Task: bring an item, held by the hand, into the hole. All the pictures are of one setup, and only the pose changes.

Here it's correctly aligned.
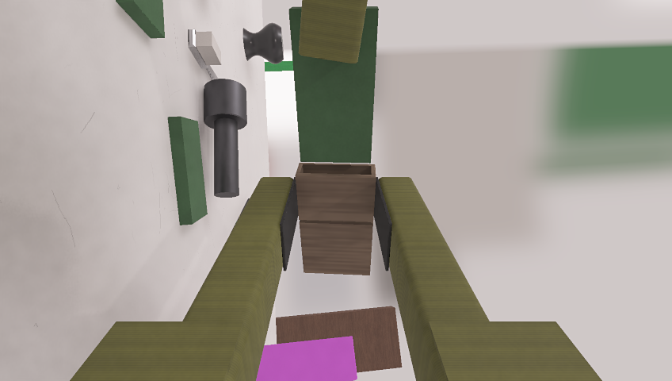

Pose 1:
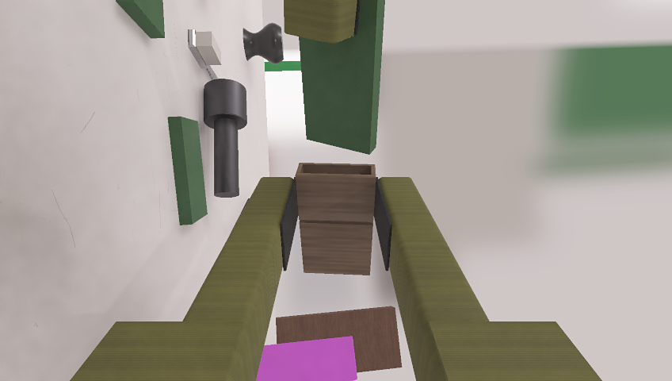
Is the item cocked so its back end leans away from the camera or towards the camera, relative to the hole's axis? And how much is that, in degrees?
Towards, 3 degrees
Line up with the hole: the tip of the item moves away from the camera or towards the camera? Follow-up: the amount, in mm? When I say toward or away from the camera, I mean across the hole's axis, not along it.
Towards, 1.8 mm
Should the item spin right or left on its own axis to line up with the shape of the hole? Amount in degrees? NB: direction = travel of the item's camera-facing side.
Right, 24 degrees
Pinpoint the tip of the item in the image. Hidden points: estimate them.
(340, 143)
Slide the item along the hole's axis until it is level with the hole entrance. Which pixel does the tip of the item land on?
(340, 166)

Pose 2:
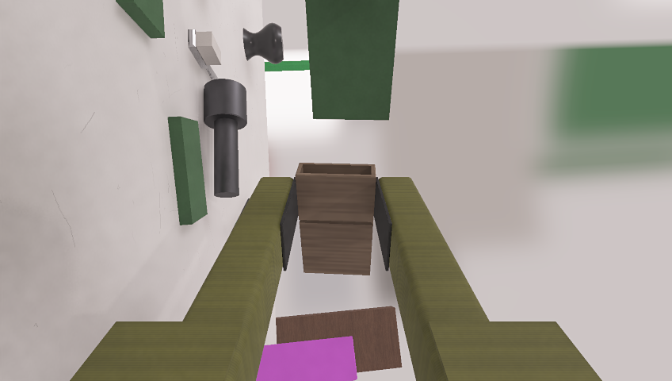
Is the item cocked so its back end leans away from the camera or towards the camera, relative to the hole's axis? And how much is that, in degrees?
Towards, 5 degrees
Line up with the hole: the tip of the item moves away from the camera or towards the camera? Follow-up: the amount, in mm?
Away, 0.1 mm
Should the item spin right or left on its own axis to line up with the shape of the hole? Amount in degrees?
0 degrees
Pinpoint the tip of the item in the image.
(350, 116)
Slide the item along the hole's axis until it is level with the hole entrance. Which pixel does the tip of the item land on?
(350, 169)

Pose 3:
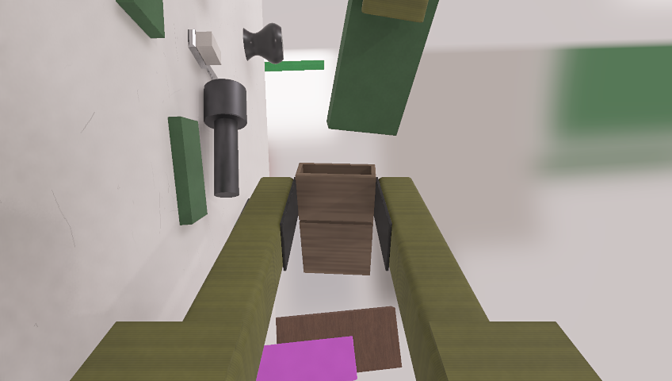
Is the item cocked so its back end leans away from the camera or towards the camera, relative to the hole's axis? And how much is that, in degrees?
Towards, 1 degree
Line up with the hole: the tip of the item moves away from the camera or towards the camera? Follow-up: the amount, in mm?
Towards, 5.1 mm
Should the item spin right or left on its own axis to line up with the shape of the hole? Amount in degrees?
Left, 13 degrees
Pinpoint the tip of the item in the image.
(361, 129)
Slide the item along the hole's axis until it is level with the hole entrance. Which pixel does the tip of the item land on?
(360, 163)

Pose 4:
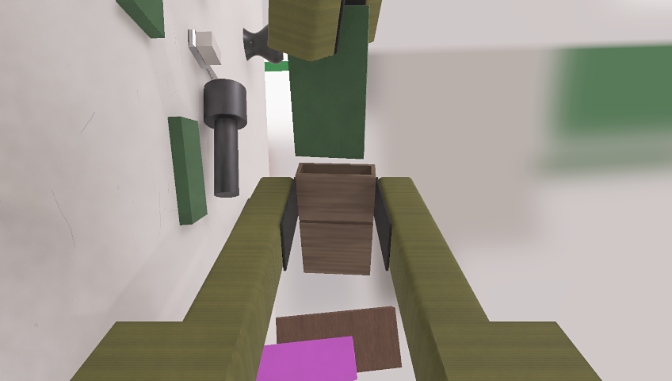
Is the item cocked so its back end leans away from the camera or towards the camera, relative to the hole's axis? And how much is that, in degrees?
Away, 2 degrees
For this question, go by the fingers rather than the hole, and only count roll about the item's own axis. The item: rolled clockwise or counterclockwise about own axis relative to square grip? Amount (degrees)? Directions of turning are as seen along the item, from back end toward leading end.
Counterclockwise, 24 degrees
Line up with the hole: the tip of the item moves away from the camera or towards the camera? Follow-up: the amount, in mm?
Towards, 3.6 mm
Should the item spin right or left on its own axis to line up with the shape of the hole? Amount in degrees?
Right, 3 degrees
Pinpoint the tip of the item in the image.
(330, 154)
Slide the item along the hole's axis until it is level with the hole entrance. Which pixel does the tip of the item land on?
(330, 164)

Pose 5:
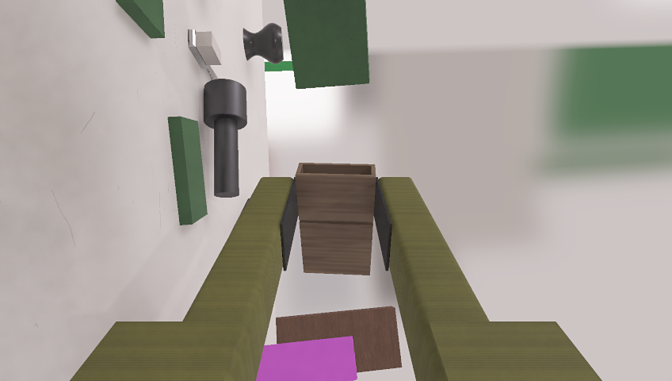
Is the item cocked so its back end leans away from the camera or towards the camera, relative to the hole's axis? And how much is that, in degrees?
Away, 8 degrees
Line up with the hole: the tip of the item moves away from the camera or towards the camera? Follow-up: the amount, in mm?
Towards, 8.7 mm
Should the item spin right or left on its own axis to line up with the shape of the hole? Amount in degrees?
Right, 3 degrees
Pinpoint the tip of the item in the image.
(333, 85)
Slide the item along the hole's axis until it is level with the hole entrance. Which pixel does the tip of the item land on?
(334, 158)
